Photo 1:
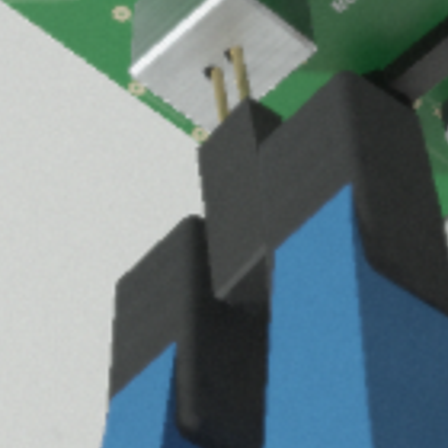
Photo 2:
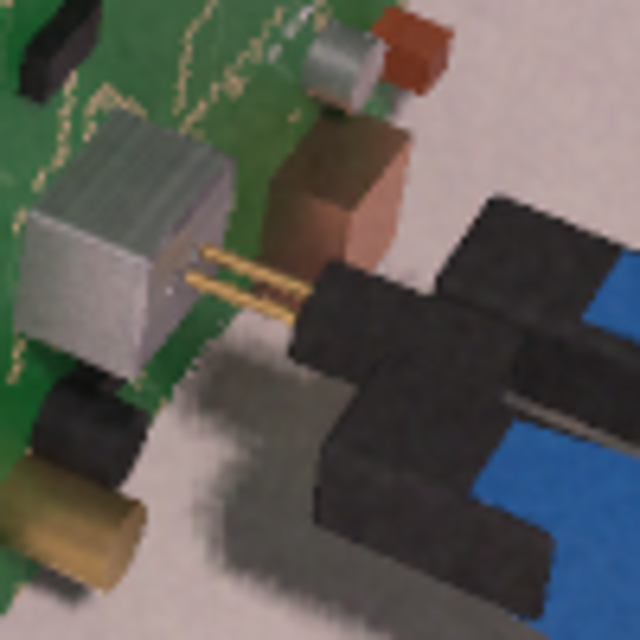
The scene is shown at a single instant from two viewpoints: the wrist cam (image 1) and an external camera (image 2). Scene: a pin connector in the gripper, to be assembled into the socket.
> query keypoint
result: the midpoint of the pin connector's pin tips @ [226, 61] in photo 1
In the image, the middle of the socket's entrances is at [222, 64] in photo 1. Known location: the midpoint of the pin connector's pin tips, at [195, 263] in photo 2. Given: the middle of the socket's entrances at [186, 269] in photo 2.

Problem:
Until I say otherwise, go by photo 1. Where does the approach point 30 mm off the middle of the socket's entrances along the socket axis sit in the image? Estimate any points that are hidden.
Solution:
[238, 439]

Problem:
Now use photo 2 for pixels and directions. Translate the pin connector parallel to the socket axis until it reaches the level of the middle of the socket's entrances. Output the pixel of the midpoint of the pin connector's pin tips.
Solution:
[191, 261]

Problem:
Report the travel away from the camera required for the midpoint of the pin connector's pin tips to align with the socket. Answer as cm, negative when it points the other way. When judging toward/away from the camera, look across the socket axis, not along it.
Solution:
0.0

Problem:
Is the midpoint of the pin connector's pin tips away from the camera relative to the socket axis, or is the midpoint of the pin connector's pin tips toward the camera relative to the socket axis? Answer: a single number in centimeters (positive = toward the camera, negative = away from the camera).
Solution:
0.0

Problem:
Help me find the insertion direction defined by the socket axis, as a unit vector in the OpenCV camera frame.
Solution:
[-0.88, -0.33, 0.36]

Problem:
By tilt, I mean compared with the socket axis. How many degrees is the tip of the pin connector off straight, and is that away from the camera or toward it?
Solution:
5.1°, toward the camera

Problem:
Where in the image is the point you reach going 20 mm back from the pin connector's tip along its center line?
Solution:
[496, 381]

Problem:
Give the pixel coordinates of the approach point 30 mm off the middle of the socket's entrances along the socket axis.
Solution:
[629, 461]

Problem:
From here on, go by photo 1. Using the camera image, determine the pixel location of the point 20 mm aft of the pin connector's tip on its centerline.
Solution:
[263, 271]

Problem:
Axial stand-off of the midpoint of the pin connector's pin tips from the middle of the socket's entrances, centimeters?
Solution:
0.0 cm

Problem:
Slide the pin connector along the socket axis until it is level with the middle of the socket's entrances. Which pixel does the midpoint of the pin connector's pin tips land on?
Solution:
[226, 58]

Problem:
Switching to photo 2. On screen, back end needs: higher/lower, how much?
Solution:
Lower, 1.9°

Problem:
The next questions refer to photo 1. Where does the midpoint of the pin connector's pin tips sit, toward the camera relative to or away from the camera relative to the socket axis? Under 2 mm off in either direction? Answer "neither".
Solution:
neither

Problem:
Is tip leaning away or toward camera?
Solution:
away
